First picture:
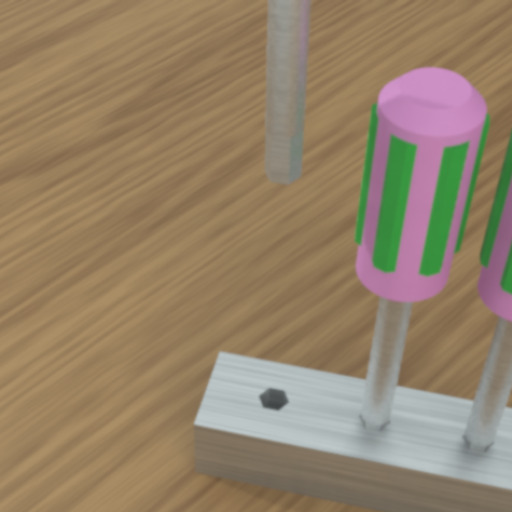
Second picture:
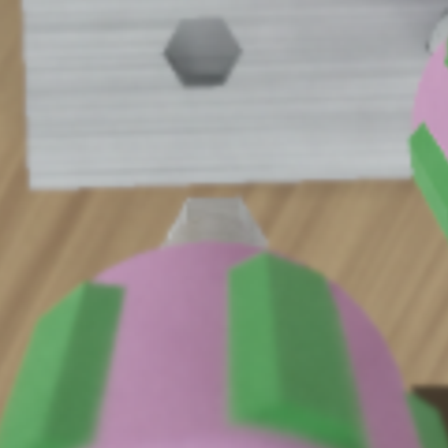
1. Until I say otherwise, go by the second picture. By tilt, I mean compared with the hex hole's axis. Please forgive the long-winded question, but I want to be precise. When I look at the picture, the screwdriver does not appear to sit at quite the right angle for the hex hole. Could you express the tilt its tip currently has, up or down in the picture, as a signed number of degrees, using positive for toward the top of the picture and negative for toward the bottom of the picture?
-2°
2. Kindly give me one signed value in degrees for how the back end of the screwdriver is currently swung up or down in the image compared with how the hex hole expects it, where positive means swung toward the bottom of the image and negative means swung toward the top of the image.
-2°
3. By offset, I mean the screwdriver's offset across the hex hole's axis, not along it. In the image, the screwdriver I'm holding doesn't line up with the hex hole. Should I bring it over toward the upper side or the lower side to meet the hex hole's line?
upper
